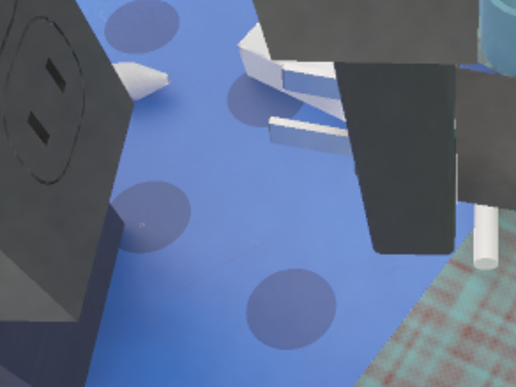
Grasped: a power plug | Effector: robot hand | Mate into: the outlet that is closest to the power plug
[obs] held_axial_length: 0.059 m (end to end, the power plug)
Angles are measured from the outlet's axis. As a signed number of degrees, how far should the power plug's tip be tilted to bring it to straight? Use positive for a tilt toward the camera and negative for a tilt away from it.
-4.7°
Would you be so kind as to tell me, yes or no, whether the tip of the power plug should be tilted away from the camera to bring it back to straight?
Yes
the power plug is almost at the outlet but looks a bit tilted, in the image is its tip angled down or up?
its tip is angled up.
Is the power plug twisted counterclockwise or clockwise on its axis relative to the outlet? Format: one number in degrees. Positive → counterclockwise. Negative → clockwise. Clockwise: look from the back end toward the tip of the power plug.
0.9
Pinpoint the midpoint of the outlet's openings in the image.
(47, 101)
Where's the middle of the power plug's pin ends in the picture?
(276, 102)
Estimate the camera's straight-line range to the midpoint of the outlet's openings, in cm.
17.1 cm
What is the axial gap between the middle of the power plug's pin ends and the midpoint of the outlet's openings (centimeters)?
4.29
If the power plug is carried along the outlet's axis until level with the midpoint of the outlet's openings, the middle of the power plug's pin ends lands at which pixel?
(49, 98)
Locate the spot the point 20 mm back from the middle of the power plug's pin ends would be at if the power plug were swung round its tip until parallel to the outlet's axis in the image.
(381, 104)
